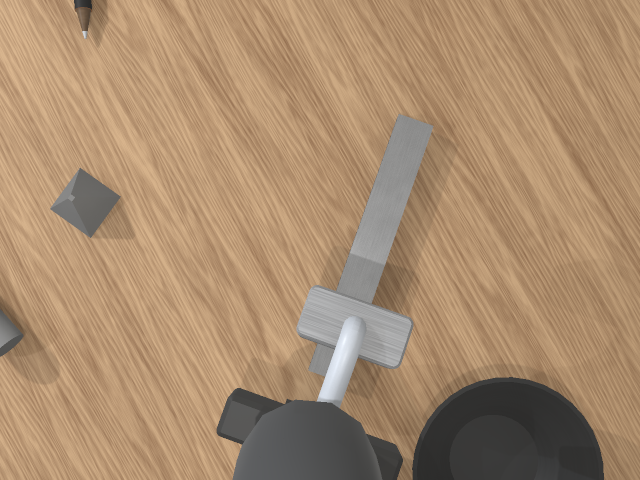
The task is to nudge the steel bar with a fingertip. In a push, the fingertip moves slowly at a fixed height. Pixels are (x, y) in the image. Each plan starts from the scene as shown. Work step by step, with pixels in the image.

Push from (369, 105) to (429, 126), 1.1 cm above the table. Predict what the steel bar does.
Center of mass: (370, 247)
Looking along the push, its line passes 10.8 cm left of the center of mass.
Pushing on the left turns it clockwise.
Answer: It slides, and turns clockwise by about 15° (seen from above).

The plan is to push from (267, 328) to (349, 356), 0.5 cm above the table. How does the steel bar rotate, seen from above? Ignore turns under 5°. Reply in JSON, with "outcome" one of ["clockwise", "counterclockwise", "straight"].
Center of mass: (370, 247)
Looking along the push, its line passes 8.8 cm right of the center of mass.
Pushing on the right turns it counterclockwise.
Answer: {"outcome": "counterclockwise"}

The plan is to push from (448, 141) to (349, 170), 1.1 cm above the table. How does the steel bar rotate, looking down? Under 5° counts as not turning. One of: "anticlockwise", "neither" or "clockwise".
Center of mass: (370, 247)
Looking along the push, its line passes 6.4 cm right of the center of mass.
Pushing on the right turns it counterclockwise.
Answer: anticlockwise

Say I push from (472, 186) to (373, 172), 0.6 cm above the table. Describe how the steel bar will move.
Center of mass: (370, 247)
Looking along the push, its line passes 6.1 cm right of the center of mass.
Pushing on the right turns it counterclockwise.
Answer: It slides, and turns counterclockwise by about 20° (seen from above).

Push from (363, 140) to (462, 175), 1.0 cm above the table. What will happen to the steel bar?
Center of mass: (370, 247)
Looking along the push, its line passes 8.0 cm left of the center of mass.
Pushing on the left turns it clockwise.
Answer: It slides, and turns clockwise by about 30° (seen from above).

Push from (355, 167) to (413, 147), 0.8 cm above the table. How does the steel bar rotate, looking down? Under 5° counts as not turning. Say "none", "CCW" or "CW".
Center of mass: (370, 247)
Looking along the push, its line passes 6.5 cm left of the center of mass.
Pushing on the left turns it clockwise.
Answer: CW

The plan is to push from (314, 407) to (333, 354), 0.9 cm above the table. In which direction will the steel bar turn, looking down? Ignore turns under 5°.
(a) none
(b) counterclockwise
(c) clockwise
Center of mass: (370, 247)
The line of the push goes through the center of mass.
That leaves almost no lever to turn it.
Answer: a
